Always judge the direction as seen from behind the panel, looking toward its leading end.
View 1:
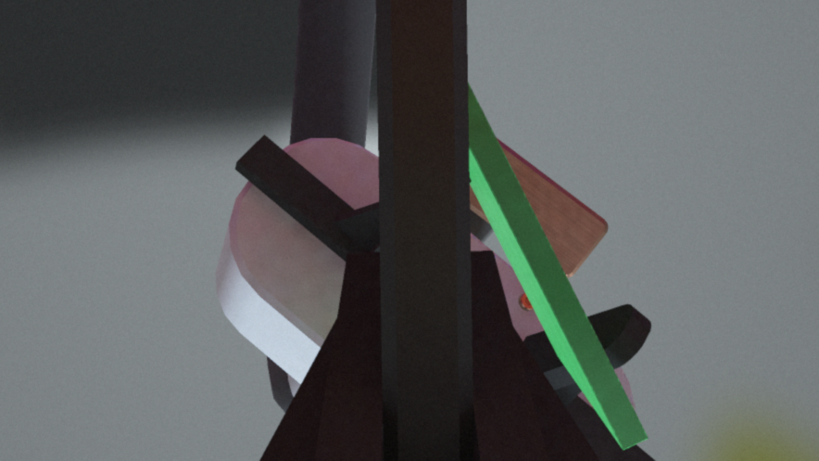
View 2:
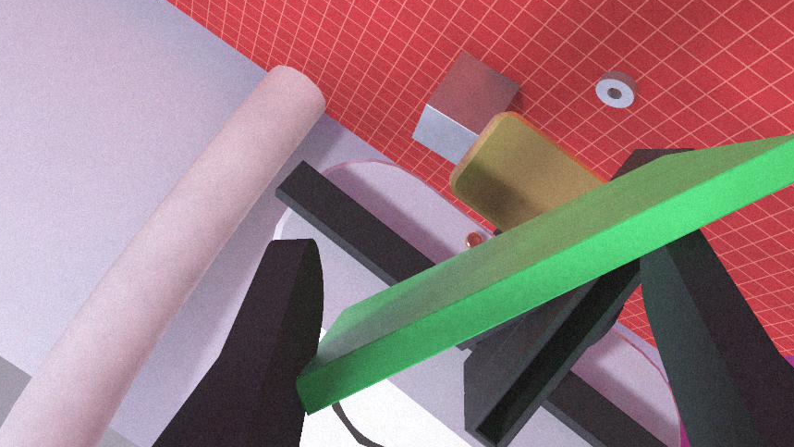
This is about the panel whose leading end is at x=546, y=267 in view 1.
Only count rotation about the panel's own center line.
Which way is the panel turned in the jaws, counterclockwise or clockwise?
counterclockwise
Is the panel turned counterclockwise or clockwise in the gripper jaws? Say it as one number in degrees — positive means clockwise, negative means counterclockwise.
-23
